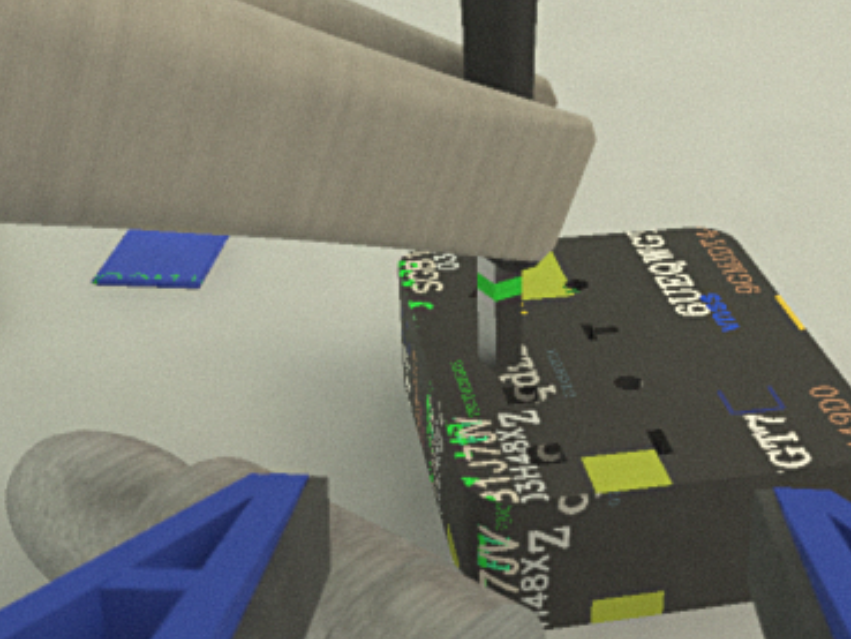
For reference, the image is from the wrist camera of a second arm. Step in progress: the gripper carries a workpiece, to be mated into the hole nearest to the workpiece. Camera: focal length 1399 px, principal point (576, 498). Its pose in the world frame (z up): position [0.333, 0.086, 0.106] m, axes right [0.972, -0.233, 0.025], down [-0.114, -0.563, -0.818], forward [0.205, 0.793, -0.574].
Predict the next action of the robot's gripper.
Twist the workpiece 22° clockwise, as seen from its tail end. Shift the workpiece 3 mm right and 2 mm away from the camera. Then guide it straight in.
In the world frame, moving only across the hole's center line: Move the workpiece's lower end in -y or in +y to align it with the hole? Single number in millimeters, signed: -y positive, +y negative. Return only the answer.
-1
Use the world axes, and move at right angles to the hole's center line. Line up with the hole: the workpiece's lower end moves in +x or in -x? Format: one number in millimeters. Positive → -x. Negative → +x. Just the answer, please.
-3
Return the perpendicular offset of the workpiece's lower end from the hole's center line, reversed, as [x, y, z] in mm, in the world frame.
[2.8, 1.1, 0.0]
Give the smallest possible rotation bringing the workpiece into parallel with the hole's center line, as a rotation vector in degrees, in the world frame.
[0, 0, 0]
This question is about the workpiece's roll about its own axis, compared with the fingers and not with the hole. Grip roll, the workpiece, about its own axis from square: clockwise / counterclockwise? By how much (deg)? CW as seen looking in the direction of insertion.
Hard to tell from this view: probably between 6° counterclockwise and 40° counterclockwise. I'd look again from closer, or from another side.
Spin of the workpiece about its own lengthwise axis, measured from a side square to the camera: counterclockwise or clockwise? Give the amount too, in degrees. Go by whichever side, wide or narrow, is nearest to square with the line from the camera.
Unclear from this view: somewhere between 4° counterclockwise and 38° counterclockwise. I'd look again from closer, or from another side.
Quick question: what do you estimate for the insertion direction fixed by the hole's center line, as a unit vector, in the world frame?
[0.00, 0.00, -1.00]
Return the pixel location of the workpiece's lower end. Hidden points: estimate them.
(500, 361)
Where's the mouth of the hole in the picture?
(521, 393)
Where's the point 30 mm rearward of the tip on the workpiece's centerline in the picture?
(498, 113)
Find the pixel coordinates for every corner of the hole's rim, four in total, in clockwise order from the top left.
(501, 386), (535, 383), (542, 400), (508, 404)
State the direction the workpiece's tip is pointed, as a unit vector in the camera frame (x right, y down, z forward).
[-0.03, 0.82, 0.57]
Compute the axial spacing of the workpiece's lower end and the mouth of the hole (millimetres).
5 mm
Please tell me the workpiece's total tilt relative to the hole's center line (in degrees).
0°
